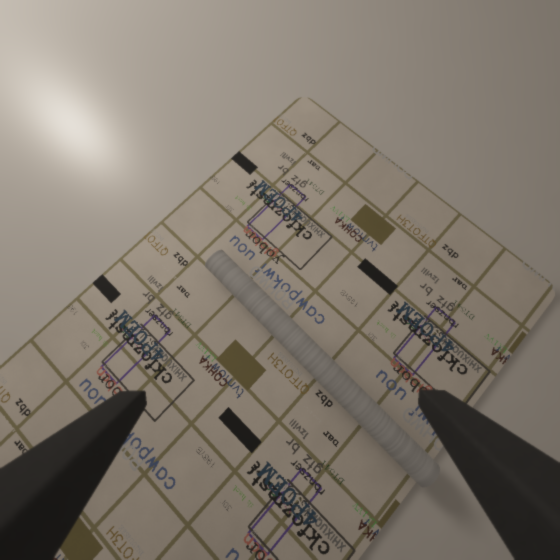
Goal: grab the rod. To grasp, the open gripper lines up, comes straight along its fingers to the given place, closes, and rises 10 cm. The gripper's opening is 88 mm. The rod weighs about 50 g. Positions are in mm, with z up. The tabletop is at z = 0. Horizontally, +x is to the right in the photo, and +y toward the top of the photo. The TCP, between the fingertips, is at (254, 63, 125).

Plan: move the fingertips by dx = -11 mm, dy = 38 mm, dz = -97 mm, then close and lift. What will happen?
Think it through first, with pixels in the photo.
Open fingertips: (200, 315) and (332, 314)
Their height above the table: 28 mm
Way in: clear.
Between the pads: nothing. They close 9 mm short of it.
Answer: The fingers miss it, and close on air.

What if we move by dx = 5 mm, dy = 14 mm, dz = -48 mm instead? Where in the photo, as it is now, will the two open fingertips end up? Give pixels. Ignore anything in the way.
(201, 352) and (381, 351)

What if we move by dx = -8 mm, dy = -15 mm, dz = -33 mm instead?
(159, 424) and (369, 424)

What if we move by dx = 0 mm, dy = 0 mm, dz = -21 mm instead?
(170, 389) and (394, 389)

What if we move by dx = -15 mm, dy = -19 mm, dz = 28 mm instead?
(12, 511) and (417, 510)
